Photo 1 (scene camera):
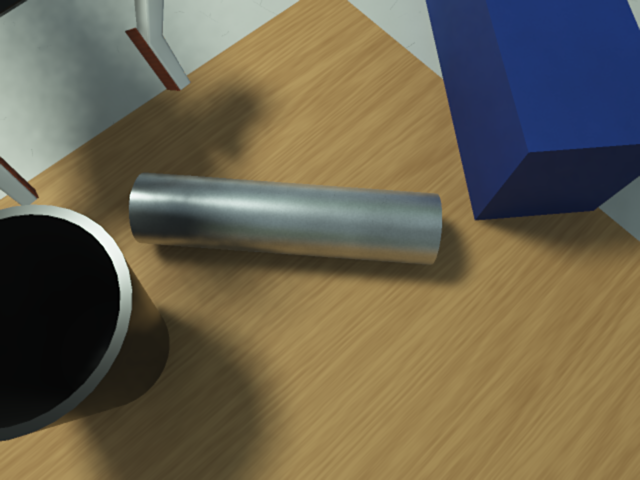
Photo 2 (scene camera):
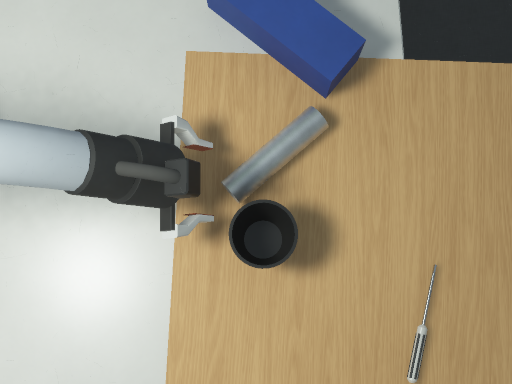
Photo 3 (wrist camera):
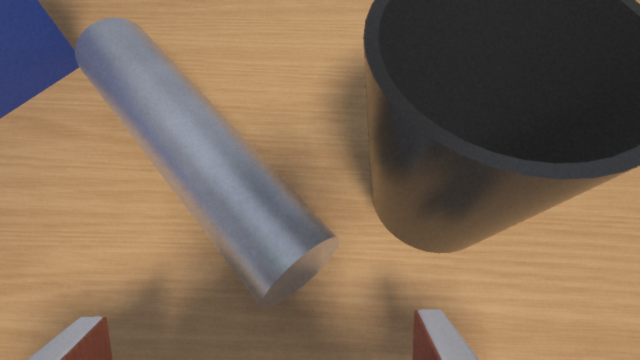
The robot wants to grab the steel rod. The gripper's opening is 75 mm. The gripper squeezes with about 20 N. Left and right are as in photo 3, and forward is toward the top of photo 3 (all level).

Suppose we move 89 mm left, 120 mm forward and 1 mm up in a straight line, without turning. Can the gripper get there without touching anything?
No.
